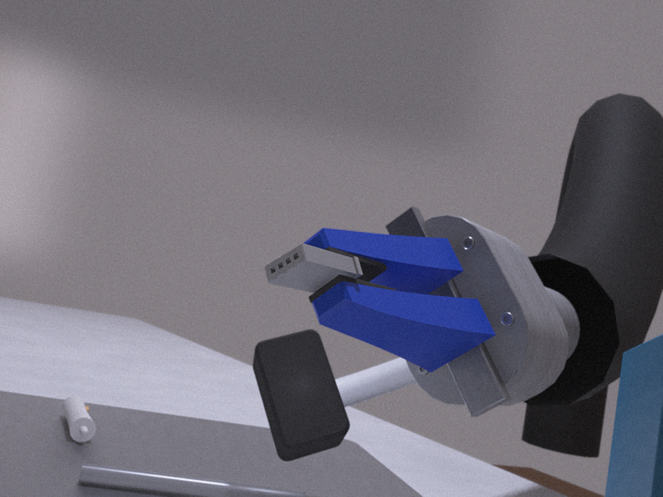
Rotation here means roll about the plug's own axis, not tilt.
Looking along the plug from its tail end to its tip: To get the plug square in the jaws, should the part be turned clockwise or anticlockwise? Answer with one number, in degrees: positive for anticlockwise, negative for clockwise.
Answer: -7
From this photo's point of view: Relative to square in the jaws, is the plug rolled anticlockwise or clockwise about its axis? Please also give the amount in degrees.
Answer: clockwise, 7°
